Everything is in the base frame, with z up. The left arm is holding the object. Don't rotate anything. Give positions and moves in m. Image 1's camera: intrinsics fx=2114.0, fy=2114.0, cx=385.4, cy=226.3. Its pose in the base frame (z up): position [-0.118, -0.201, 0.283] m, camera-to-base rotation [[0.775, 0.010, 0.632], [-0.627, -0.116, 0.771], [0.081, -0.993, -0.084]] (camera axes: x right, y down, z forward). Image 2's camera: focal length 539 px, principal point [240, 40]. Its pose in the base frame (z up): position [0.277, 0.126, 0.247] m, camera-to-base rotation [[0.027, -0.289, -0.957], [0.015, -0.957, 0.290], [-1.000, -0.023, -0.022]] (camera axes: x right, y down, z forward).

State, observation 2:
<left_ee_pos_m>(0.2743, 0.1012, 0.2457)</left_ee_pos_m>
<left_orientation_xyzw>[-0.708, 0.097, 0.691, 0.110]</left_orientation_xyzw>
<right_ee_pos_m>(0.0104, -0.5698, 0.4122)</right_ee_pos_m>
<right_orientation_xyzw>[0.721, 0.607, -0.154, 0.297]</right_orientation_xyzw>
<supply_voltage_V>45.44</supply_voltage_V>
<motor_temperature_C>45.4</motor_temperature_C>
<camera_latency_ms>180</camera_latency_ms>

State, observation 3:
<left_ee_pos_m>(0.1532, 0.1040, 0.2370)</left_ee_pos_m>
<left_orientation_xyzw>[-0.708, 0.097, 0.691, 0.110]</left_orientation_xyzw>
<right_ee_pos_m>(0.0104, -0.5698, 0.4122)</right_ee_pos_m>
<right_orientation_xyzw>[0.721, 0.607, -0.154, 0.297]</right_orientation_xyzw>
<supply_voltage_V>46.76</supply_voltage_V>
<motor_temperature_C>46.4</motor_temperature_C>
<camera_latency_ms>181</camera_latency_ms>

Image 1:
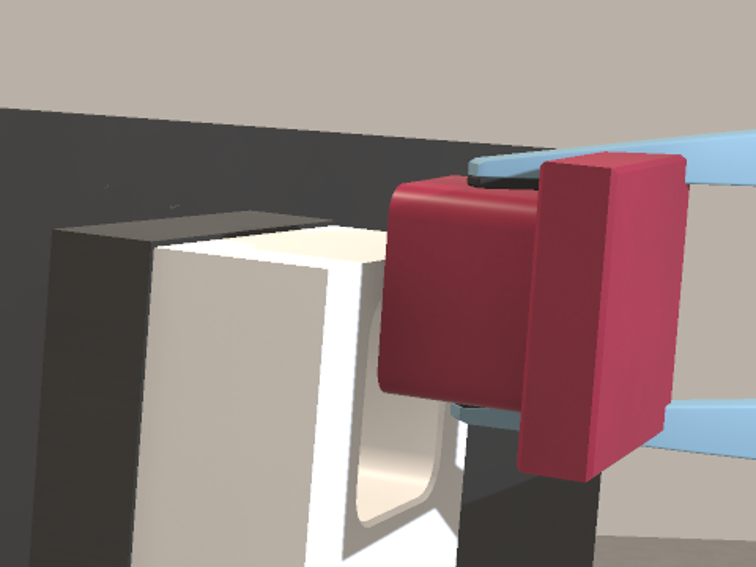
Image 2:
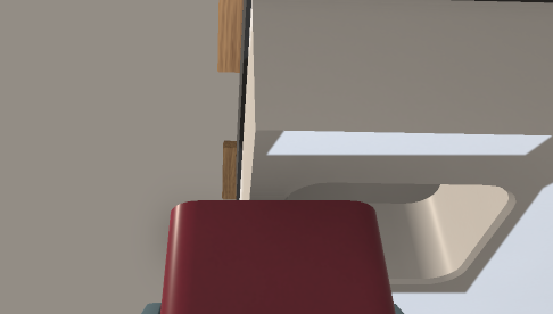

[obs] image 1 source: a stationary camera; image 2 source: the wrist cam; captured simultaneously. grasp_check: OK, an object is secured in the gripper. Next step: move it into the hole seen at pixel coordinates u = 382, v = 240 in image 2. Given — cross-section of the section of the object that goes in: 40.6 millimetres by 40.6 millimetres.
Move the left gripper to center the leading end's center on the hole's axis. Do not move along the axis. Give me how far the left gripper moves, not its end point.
(0.0012, 0.0007, -0.0244)
